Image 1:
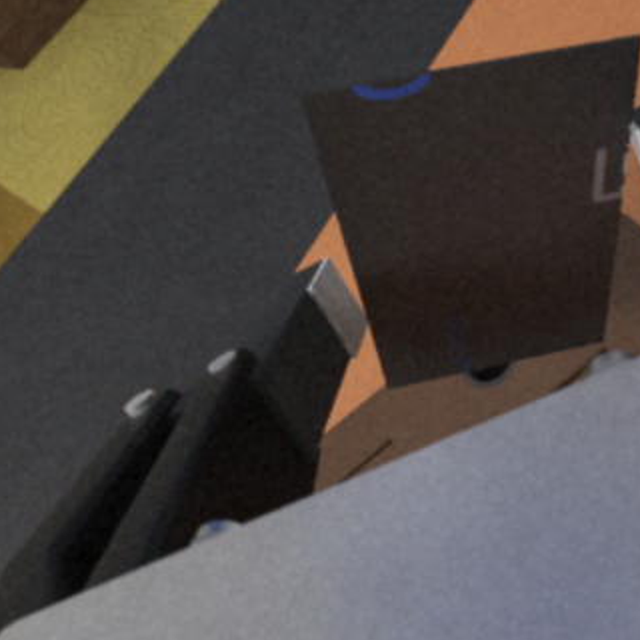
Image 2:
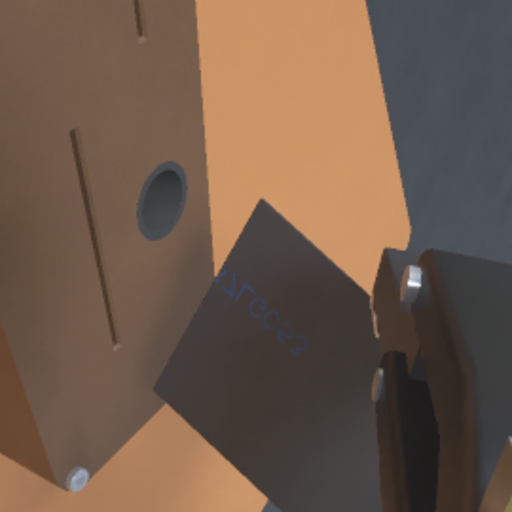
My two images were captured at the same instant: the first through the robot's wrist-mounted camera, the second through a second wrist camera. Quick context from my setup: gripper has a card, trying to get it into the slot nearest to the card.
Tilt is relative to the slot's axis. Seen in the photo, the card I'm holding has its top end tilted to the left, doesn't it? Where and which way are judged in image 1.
No
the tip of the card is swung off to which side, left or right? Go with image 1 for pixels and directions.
left
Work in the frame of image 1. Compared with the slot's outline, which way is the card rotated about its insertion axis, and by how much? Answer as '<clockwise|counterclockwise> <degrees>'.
clockwise 19
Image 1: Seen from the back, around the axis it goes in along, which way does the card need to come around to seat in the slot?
Counterclockwise
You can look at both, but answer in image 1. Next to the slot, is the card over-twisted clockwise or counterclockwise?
clockwise
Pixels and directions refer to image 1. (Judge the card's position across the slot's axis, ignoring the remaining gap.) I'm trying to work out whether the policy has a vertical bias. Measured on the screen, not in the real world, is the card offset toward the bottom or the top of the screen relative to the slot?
Top
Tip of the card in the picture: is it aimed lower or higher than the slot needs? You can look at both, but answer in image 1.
lower
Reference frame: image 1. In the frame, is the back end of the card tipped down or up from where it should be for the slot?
up
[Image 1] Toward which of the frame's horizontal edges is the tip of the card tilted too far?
Toward the bottom edge
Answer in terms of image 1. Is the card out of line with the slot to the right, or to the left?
right
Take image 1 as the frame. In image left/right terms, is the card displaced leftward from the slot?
No
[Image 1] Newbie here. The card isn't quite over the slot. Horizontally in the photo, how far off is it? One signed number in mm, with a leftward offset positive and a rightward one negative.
-1.3 mm
